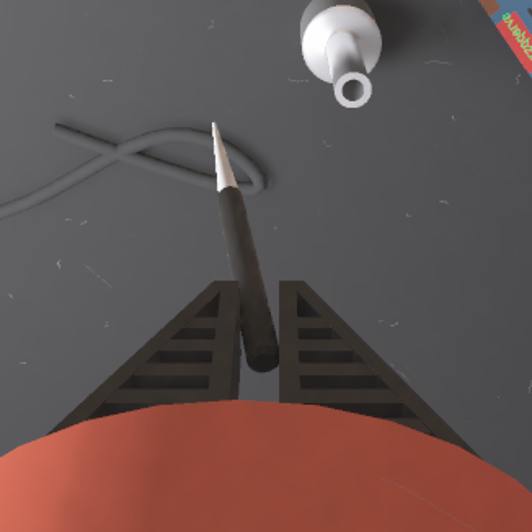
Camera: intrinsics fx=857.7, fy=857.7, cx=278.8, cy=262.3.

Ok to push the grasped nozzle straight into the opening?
Not yet. Swing the grasped nozzle's tail end 7.7 deg left, pivoting on its leading end. Shift the grasped nozzle 41.7 mm right and 4.3 mm away from the camera. Then slide it straight in.
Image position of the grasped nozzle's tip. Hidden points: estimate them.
(214, 123)
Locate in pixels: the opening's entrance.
(353, 90)
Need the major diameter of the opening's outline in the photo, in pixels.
23
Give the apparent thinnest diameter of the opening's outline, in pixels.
21
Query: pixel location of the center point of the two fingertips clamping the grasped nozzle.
(259, 318)
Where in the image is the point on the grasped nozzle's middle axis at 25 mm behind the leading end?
(222, 161)
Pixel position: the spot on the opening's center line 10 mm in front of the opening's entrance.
(355, 101)
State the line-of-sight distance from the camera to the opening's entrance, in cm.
27.7 cm
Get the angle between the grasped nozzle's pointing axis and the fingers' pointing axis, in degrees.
8.7
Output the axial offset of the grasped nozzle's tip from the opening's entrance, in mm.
33.0
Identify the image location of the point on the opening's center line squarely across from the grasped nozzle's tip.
(363, 129)
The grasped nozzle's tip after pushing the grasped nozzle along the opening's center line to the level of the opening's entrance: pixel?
(219, 84)
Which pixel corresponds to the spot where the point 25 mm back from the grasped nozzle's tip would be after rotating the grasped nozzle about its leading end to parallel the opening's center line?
(208, 159)
